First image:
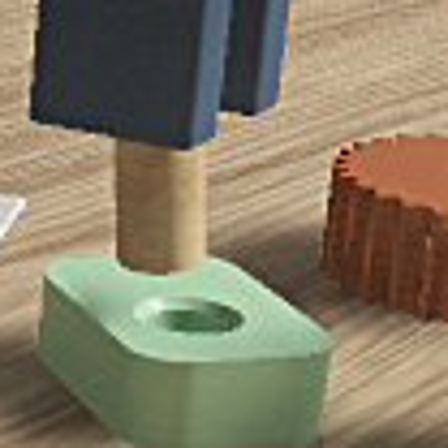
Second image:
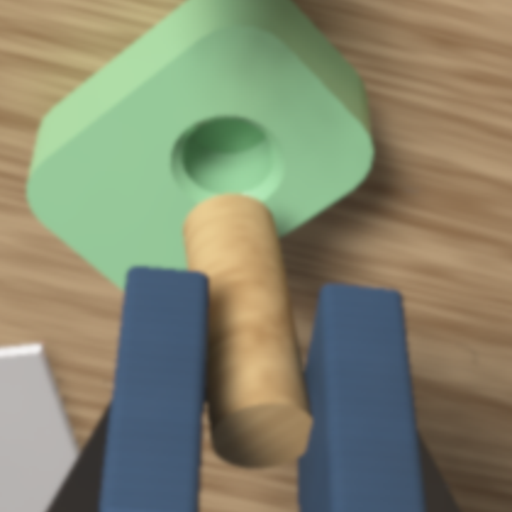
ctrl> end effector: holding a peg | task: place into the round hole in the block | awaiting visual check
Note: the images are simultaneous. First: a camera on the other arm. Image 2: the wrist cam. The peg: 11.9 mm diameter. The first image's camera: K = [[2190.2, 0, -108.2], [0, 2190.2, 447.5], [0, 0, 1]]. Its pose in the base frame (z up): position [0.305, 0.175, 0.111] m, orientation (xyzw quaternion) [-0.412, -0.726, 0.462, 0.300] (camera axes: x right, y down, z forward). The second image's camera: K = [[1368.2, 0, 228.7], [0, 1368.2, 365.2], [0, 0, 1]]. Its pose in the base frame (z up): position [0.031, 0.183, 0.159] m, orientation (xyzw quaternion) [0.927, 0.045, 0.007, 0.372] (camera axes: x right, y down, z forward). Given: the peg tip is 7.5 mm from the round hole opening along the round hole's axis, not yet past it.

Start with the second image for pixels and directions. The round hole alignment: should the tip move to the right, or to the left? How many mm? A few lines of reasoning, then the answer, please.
Tip at x=228, y=228, round hole at x=227, y=164
Gap along the axis ≈ 7.5 mm
Pushed straight in, it lands at x=230, y=193
Its miss has a component of 3.4 px to the right
Scale that way ≈ 7.64 px/mm
Offset = 3.4 / 7.64 = 0.4 mm
Answer: Left, 0.4 mm

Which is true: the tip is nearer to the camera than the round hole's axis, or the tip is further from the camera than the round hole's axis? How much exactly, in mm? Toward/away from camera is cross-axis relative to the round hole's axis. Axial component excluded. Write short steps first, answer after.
The second image: tip at x=228, y=228, round hole at x=227, y=164
The first image: tip at x=161, y=257, round hole at x=189, y=315
Let g be the gap along the axis, d the offset away from the second image's camera, and s the offset to the right in the second image
s ≈ 0.5 mm
In the second image it looks 8.2 mm out along the axis: 0.58 g + 0.82 d = 8.2
In the first image it looks 7.4 mm out along the axis: 0.95 g + 0.09 d - 0.31 s = 7.4
Solving: g = 7.5 mm, d = 4.7 mm
Answer: Further, 4.7 mm

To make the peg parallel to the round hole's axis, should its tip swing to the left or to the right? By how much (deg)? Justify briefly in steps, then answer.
Tip at x=228, y=228
30 mm back along its center line: x=258, y=408
If it were straight, that would be at x=223, y=393
The difference has a component of 35.6 px to the right
At about 8.85 px/mm, that's 35.6 / 8.85 = 4.0 mm
Its tail end leans asin(4.0 / 30) = 8° that way, so its tip points to the left
Answer: Right, 8°

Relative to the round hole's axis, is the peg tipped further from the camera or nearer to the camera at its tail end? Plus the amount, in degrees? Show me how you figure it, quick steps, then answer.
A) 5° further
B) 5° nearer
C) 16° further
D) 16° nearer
If it were straight, the peg would be seen about 38° from end-on
It's seen about 43° from end-on
Its tail end leans 43 - 38 = 5° further from the camera, so its tip points nearer to the camera
Answer: A
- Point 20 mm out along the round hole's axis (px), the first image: x=205, y=172
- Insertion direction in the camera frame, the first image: [-0.05, 0.92, 0.39]
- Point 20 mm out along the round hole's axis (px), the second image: x=224, y=262
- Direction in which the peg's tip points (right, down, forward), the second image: [-0.11, -0.75, 0.66]
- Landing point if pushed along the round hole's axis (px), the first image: x=155, y=309
